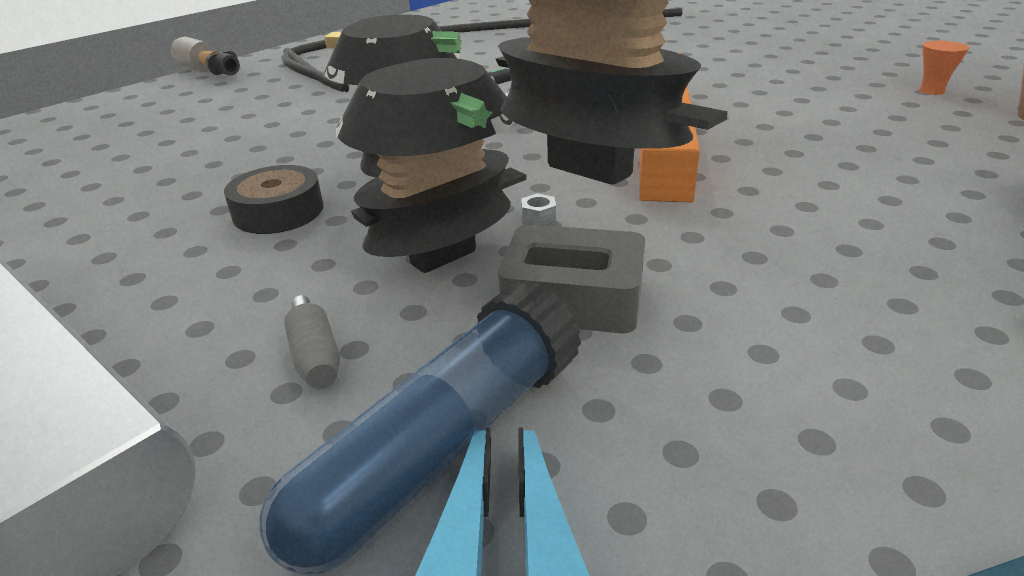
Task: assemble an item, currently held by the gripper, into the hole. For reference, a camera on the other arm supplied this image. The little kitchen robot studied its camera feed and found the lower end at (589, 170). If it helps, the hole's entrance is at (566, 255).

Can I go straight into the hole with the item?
No. Swing the item's top 2.5° towards the camera, pivoting on its lower end. Roll it 29.5° counterclockwise, as seen from its top. Move the item 6.1 mm left and 5.1 mm away from the camera. Then guide it straight in.
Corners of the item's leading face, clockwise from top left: (546, 165), (566, 156), (632, 175), (613, 185)
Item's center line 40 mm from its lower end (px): (593, 16)
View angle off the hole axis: 58.6°
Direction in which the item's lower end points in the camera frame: [0.03, 0.86, 0.51]
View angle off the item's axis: 68.2°
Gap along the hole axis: 30.7 mm
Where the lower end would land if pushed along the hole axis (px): (586, 264)
